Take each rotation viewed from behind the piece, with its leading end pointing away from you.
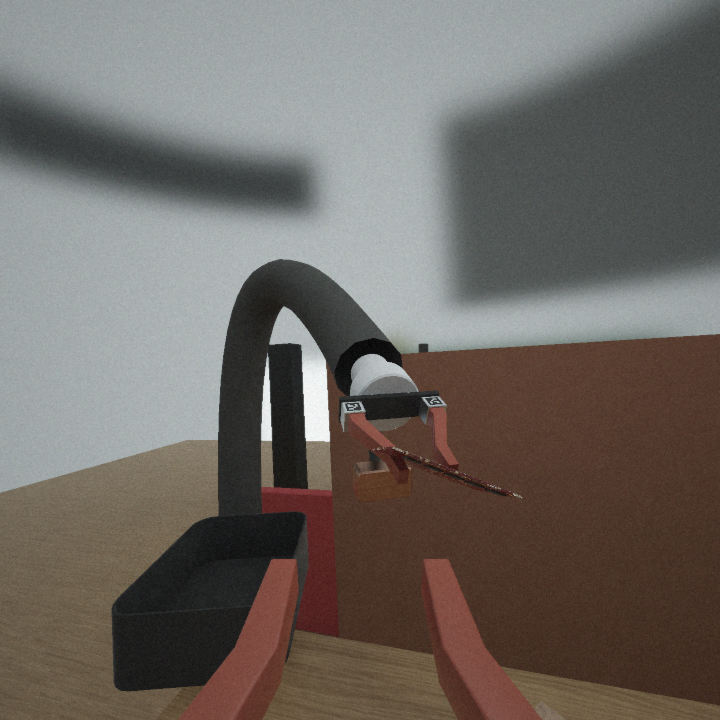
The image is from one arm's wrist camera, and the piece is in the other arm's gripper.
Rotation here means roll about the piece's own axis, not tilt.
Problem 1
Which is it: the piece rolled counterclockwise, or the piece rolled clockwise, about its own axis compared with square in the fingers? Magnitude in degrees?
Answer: 25 degrees counterclockwise

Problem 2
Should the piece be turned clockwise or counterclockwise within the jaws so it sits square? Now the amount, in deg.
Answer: 25 degrees clockwise
